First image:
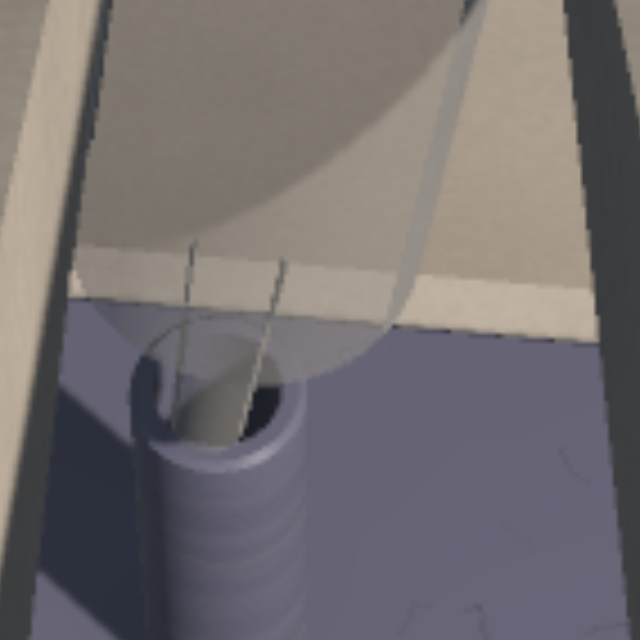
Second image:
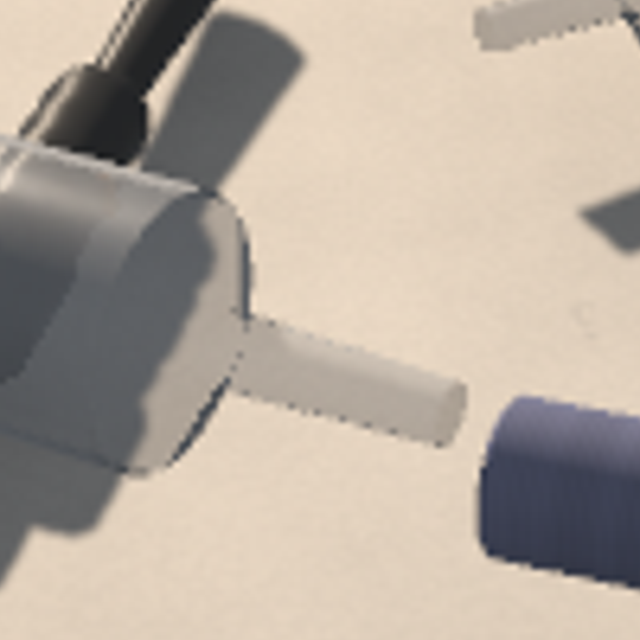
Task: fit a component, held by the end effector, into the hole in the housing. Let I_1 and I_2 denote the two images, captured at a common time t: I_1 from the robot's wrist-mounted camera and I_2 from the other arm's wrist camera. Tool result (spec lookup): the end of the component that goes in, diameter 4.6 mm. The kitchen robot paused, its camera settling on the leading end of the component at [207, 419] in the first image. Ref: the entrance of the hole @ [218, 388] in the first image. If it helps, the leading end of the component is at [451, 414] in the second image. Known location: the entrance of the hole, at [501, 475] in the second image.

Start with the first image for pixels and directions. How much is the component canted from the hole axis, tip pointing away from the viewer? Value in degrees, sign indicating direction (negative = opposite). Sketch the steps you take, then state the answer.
Tip at [207, 419]
30 mm back along its center line: [275, 64]
If it were straight, that would be at [191, 50]
The difference has a component of 15.1 px toward the viewer
At about 18.75 px/mm, that's 15.1 / 18.75 = 0.8 mm
Its rear end leans asin(0.8 / 30) = 2° that way, so its tip points away from the viewer
=> 2
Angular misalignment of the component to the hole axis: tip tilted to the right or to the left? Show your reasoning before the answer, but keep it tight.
Tip at [207, 419]
30 mm back along its center line: [275, 64]
If it were straight, that would be at [191, 50]
The difference has a component of 82.9 px to the right
At about 23.08 px/mm, that's 82.9 / 23.08 = 3.6 mm
Its rear end leans asin(3.6 / 30) = 7° that way, so its tip points to the left
=> Left
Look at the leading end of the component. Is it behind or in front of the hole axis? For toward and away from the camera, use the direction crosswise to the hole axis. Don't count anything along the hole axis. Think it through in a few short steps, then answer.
The first image: tip at [207, 419], hole at [218, 388]
The second image: tip at [451, 414], hole at [501, 475]
Let g be the gap along the axis, d the offset away from the first image's camera, and s the offset to the right in the first image
s ≈ -0.6 mm
In the first image it looks -1.5 mm out along the axis: 0.52 g + 0.85 d = -1.5
In the second image it looks 3.3 mm out along the axis: 0.96 g - 0.14 d - 0.23 s = 3.3
Solving: g = 2.8 mm, d = -3.5 mm
=> In front
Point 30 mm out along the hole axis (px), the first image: [203, 25]
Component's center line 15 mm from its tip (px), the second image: [209, 344]
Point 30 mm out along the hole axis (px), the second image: [2, 374]
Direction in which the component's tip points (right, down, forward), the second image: [0.90, 0.25, -0.35]
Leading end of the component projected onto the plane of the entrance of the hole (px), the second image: [500, 424]
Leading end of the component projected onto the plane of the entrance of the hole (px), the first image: [209, 449]
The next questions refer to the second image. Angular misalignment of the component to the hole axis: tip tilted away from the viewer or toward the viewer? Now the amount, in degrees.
Toward, 5 degrees
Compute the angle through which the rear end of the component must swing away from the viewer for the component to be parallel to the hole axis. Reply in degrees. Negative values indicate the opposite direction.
-5
